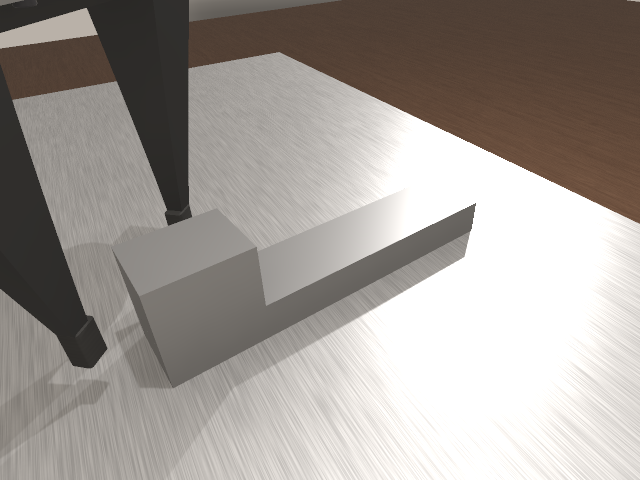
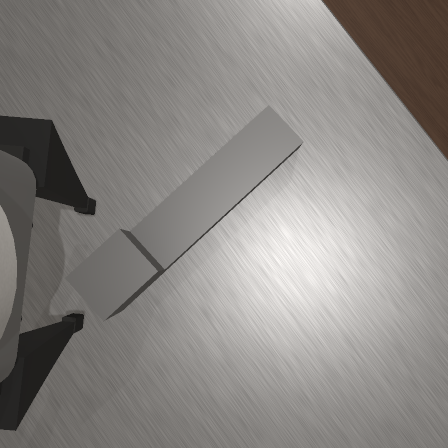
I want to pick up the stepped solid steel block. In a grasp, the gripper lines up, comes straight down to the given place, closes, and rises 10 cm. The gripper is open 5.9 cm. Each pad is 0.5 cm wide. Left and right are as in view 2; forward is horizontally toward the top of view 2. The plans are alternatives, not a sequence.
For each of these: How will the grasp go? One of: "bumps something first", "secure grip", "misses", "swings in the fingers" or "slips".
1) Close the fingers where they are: slips
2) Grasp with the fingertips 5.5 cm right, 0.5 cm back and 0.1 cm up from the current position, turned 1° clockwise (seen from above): misses
